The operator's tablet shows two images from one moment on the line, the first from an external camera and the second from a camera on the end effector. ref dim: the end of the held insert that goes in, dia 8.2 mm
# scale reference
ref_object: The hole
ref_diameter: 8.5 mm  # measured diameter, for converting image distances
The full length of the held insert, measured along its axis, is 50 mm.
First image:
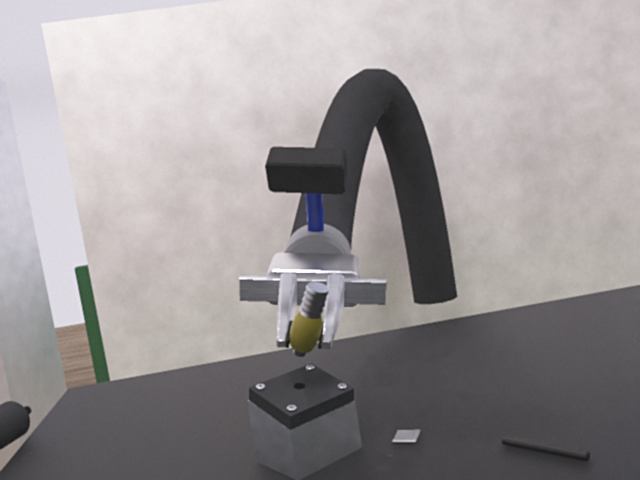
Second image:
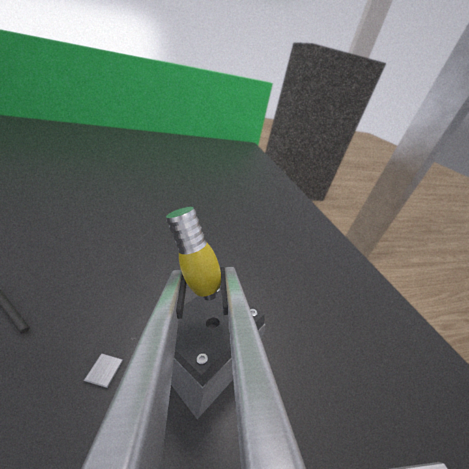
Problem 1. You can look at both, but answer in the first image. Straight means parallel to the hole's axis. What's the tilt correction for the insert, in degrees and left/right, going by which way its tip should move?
13° right
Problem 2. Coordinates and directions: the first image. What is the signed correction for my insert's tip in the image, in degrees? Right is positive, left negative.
13°
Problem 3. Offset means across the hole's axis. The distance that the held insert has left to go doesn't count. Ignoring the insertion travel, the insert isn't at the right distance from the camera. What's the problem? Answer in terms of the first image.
It's too far from the camera.
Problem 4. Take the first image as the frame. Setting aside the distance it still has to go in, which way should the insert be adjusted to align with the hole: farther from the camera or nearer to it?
Nearer
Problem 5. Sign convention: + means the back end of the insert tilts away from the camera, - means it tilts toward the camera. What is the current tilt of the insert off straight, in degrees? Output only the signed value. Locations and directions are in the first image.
-7
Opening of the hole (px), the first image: (299, 385)
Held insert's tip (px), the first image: (299, 353)
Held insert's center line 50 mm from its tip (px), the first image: (317, 287)
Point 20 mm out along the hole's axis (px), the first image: (299, 358)
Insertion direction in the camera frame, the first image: [-0.01, 0.95, 0.30]
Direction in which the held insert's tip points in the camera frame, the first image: [-0.24, 0.89, 0.39]
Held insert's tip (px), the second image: (210, 295)
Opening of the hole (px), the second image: (212, 322)
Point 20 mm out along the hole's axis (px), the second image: (210, 297)
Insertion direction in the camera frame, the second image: [0.01, 0.89, 0.46]
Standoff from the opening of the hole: 2.27 cm
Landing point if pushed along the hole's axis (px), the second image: (213, 325)
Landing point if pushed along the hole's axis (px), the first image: (299, 384)
